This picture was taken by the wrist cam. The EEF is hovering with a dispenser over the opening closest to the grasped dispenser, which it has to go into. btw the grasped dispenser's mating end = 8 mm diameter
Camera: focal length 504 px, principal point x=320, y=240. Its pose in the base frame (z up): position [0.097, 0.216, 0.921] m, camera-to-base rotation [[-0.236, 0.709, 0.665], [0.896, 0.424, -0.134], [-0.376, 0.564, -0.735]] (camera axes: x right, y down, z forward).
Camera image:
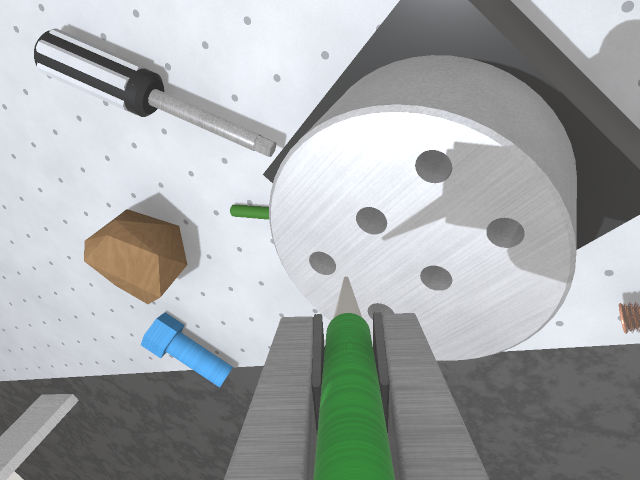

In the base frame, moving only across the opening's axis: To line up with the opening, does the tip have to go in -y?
yes

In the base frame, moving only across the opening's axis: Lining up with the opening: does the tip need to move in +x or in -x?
-x

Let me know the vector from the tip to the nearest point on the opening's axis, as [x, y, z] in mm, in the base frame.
[-4.3, -1.6, 0.0]

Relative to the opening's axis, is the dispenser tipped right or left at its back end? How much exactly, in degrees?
7° right

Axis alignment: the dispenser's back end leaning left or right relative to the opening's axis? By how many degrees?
7° right

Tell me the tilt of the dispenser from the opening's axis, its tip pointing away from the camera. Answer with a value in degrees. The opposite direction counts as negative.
33

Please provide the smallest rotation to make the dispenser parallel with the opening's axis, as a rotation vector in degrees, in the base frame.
[10, 33, 0]

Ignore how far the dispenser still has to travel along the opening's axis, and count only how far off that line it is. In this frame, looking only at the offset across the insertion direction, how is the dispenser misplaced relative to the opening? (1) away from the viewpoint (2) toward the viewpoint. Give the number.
1

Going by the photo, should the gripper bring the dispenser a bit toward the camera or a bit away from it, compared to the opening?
A bit toward the camera, 4.2 mm.

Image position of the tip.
x=346, y=278

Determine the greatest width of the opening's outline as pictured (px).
33

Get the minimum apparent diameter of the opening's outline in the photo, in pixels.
26

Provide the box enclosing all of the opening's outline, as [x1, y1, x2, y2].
[355, 206, 387, 234]

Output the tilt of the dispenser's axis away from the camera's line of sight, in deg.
13

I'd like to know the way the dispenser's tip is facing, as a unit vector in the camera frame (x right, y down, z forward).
[0.04, -0.16, 0.99]

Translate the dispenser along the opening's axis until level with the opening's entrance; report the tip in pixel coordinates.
x=371, y=231

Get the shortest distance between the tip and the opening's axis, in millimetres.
4.6
